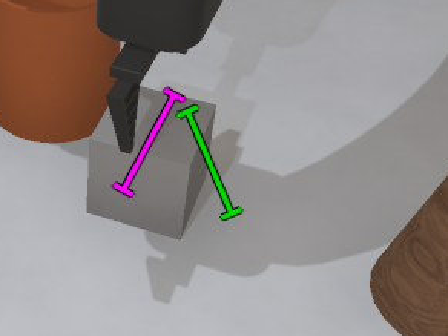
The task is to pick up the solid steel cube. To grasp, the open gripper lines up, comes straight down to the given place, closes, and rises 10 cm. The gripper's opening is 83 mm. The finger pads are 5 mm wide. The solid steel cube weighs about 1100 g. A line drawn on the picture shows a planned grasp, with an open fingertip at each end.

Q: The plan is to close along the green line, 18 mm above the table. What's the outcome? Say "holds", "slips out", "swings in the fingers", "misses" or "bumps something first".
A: slips out
